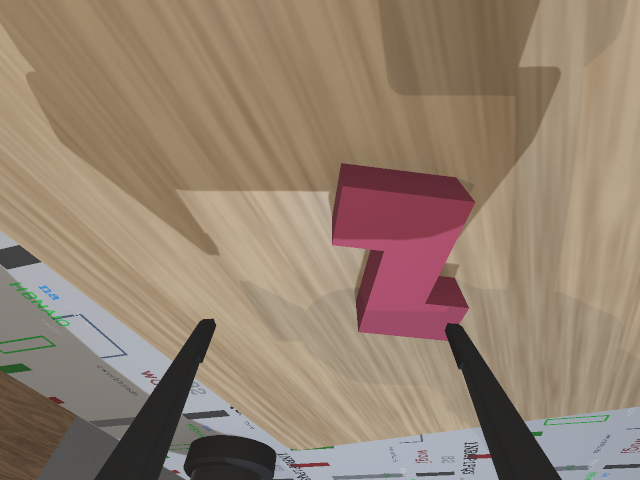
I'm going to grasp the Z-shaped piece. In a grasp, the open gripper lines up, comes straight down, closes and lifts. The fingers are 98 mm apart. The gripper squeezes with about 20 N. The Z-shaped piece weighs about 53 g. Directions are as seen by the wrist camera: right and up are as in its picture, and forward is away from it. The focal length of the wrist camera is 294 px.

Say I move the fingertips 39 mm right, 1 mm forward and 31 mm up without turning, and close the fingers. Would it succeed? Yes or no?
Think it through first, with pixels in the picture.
Open fingertips: (306, 250) and (537, 253)
Their height above the table: 10 mm
Way in: clear.
The fingers overlap it by 10 mm from their tips.
Width at the pads: 26 mm
Once gripped, the pads press on it about 10° from head-on.
Weight: about 53 g
Center of mass: (401, 263), 7 mm horizontally from the middle of where it's gripped
The pads can hold that.
Answer: Yes

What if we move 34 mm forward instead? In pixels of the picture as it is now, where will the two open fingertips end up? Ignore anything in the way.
(237, 304) and (418, 307)

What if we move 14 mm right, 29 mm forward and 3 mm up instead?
(260, 300) and (449, 303)

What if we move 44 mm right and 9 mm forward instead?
(317, 315) and (534, 319)
